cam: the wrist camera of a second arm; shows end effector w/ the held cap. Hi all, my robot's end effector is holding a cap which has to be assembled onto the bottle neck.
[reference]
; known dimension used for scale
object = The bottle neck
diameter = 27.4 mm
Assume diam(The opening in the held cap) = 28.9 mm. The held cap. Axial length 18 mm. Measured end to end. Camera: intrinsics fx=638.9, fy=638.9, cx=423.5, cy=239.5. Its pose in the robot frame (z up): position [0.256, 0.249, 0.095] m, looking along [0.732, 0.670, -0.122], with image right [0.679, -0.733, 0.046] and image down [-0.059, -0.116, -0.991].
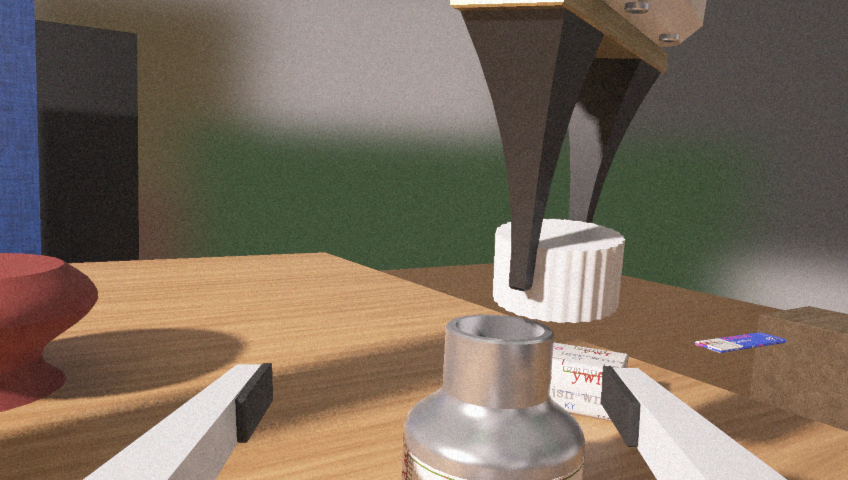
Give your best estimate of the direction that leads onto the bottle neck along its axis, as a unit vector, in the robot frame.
[0.00, 0.00, -1.00]
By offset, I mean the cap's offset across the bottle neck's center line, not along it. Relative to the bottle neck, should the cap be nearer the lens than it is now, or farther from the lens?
Nearer
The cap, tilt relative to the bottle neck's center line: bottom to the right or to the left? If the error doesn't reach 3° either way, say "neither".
neither
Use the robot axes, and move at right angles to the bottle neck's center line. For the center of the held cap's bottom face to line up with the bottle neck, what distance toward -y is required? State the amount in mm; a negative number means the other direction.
-6.1
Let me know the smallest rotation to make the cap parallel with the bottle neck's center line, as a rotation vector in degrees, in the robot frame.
[-4, 7, 0]
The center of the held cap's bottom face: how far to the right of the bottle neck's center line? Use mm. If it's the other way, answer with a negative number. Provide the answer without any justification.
13.5
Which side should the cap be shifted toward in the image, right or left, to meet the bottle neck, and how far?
Left, 13.5 mm
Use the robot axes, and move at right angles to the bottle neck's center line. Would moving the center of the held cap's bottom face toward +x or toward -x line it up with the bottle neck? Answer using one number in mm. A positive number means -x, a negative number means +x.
15.5
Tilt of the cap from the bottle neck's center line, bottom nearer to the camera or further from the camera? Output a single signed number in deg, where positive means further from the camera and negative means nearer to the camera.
9
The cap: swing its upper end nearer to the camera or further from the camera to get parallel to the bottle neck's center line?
Further
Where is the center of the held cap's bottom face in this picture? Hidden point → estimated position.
x=554, y=298
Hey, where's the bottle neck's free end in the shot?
x=499, y=327
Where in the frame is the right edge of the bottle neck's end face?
x=552, y=331
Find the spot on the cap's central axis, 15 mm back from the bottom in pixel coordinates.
x=558, y=244
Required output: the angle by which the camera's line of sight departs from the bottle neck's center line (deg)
76°
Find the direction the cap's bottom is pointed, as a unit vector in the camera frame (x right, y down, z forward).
[-0.01, 0.96, 0.26]
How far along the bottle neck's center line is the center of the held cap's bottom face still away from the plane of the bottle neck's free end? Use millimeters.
6.4 mm
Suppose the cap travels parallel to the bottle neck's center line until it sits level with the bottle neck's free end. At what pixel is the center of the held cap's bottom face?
x=552, y=322
